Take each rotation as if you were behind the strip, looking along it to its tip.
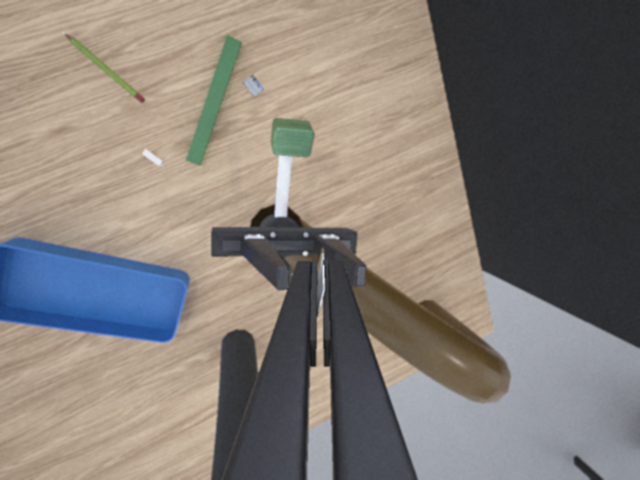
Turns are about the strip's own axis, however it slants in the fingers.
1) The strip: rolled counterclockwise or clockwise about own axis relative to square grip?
clockwise

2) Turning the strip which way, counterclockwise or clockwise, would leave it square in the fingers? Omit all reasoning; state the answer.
counterclockwise
